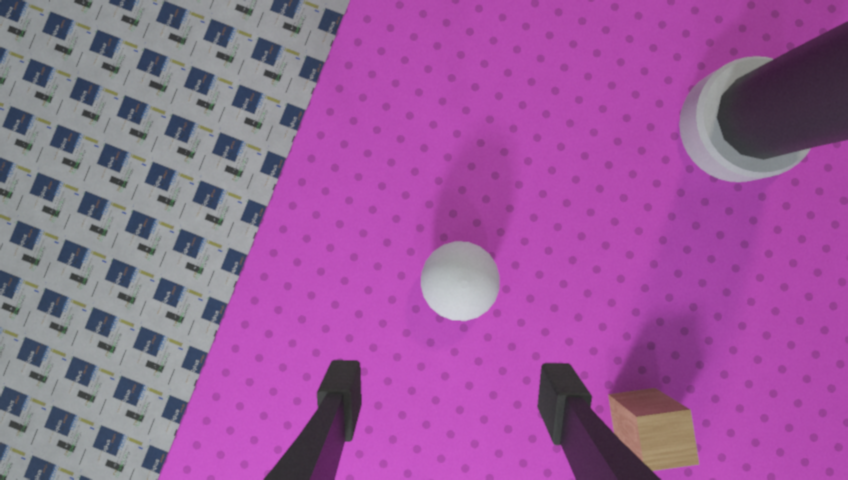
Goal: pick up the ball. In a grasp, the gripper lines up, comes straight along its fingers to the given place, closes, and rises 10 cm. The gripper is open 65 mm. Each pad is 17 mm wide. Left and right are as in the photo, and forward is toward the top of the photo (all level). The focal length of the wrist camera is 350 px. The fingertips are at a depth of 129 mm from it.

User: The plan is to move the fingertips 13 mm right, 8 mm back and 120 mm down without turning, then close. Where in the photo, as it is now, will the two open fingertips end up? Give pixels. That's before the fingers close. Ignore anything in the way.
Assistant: (411, 329) and (503, 330)

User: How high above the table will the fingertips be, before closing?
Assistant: 24 mm

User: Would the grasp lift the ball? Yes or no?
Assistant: No
